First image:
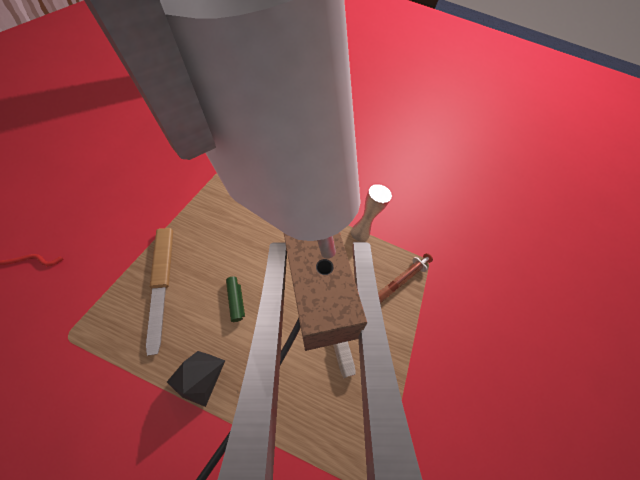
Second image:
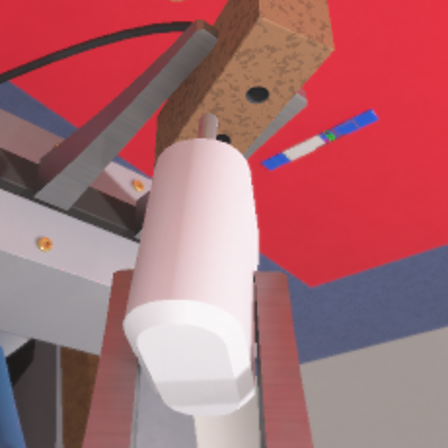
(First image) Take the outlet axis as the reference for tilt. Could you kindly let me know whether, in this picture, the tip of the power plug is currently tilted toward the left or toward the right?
The tip is tilted toward the right.
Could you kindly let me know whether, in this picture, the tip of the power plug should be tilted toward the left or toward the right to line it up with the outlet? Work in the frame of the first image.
The tip should be tilted toward the left.
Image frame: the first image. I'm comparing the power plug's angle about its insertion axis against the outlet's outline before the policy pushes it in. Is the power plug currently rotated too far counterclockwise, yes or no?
Yes.
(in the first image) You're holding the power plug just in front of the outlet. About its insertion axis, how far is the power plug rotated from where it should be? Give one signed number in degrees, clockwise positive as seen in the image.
-36.4°
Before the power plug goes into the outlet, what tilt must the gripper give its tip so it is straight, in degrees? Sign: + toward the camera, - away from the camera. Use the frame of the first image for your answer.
-6.3°
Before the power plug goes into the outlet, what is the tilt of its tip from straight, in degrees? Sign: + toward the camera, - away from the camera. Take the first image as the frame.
+6.3°
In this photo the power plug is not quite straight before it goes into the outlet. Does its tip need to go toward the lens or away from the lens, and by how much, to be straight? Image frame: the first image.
Away from the lens, 6.3°
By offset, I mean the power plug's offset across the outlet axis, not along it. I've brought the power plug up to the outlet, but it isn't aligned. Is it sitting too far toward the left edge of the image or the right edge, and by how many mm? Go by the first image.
The left edge, 4 mm
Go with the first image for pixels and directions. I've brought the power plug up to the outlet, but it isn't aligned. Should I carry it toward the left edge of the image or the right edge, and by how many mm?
The right edge, 4 mm
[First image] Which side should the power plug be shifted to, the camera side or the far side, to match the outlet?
The far side, 4 mm.
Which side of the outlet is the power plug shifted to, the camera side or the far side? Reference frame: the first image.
The camera side, 4 mm.
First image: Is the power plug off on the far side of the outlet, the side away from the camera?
No
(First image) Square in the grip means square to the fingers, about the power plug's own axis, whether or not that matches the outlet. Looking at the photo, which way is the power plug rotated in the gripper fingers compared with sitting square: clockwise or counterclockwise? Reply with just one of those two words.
counterclockwise
